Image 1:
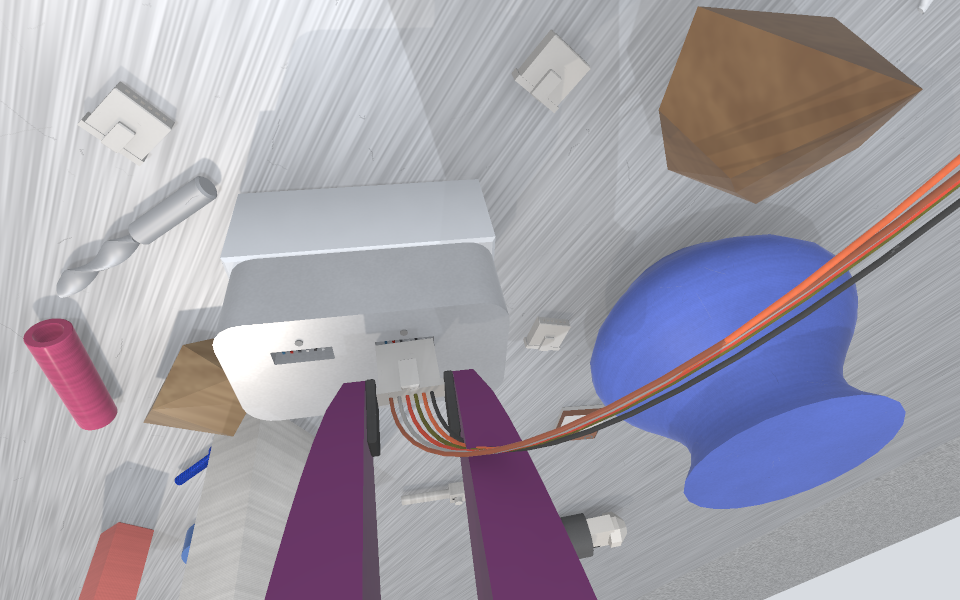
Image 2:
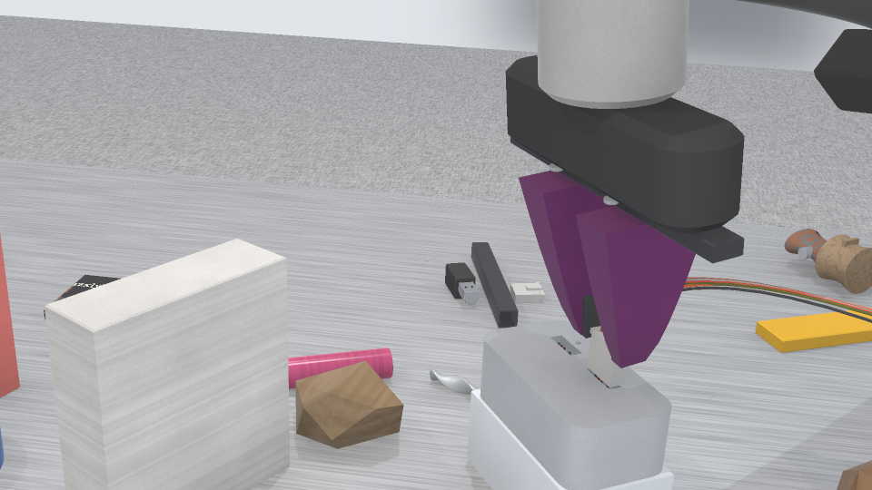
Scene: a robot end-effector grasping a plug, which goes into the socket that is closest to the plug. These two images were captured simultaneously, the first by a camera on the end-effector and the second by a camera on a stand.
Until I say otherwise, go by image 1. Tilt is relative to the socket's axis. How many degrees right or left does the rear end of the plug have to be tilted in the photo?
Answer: 2° left.
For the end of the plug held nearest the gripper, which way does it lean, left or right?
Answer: right
